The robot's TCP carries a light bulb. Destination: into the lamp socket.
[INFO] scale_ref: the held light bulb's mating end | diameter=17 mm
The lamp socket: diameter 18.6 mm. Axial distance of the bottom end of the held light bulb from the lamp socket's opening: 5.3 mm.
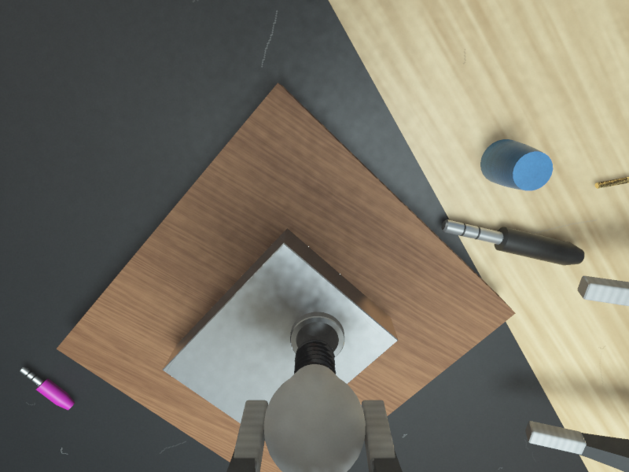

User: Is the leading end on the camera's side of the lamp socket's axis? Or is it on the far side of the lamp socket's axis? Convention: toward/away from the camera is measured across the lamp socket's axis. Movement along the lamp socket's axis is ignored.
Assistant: far side
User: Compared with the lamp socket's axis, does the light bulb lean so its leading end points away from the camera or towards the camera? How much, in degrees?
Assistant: 0°
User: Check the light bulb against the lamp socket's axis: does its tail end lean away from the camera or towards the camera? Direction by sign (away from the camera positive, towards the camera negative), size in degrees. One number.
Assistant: 0
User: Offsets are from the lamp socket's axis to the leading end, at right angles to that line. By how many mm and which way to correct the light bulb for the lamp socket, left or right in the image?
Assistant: 1 mm right
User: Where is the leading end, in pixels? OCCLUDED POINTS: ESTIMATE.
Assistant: (314, 355)
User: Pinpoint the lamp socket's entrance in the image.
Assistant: (317, 340)
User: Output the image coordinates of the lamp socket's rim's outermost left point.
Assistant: (296, 340)
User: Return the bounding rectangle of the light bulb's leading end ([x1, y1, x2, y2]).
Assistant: [296, 339, 332, 370]
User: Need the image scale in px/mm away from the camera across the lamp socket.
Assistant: 2.0
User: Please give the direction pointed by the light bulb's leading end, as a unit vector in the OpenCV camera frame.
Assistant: [0.00, -0.33, 0.94]
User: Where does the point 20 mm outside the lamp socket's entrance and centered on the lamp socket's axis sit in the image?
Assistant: (317, 370)
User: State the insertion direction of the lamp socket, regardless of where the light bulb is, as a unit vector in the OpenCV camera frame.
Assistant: [0.00, -0.33, 0.94]
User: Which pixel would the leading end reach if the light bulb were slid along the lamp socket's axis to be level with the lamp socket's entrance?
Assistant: (314, 347)
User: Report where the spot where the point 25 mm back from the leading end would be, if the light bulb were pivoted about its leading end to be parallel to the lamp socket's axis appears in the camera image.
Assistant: (314, 397)
